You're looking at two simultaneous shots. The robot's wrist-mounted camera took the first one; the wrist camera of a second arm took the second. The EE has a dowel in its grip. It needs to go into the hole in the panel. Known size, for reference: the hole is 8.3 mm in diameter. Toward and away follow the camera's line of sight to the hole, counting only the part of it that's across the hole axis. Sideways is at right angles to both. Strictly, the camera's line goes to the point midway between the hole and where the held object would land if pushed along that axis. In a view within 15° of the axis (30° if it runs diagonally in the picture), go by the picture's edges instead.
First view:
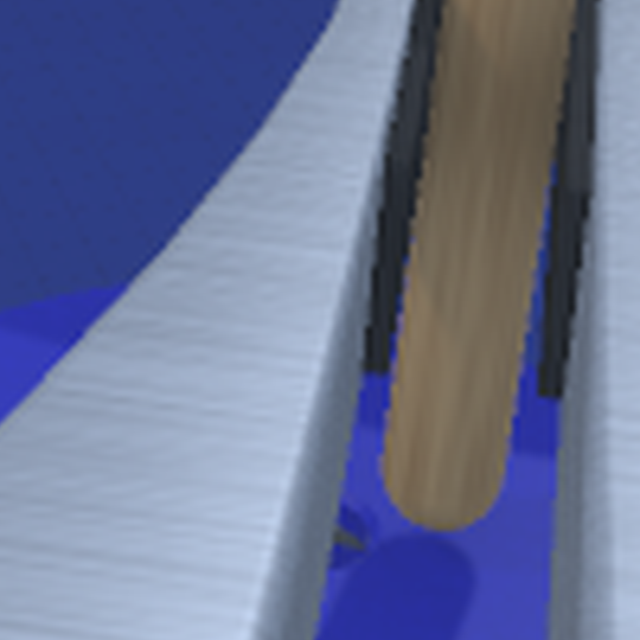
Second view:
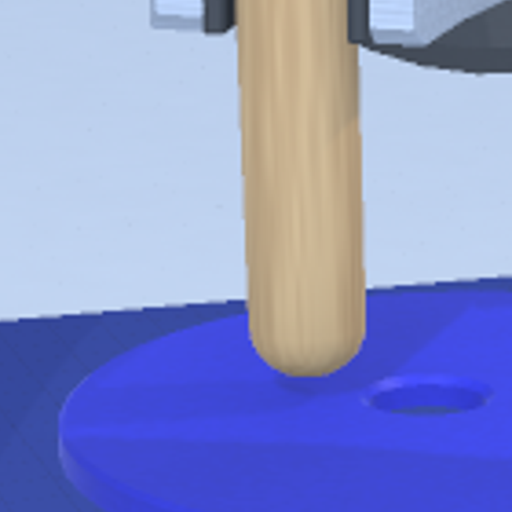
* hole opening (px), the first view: [307, 525]
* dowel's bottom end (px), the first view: [435, 517]
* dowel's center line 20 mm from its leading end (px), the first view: [474, 250]
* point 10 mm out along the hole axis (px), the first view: [321, 395]
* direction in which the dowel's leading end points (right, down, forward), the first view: [-0.12, 0.94, 0.33]
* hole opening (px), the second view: [428, 394]
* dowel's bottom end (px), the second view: [309, 373]
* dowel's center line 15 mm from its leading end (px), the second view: [303, 182]
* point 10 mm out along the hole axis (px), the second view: [428, 269]
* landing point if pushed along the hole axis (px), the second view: [309, 393]
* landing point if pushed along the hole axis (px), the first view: [433, 537]

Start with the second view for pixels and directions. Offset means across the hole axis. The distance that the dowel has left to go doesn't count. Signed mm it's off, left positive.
8.2 mm
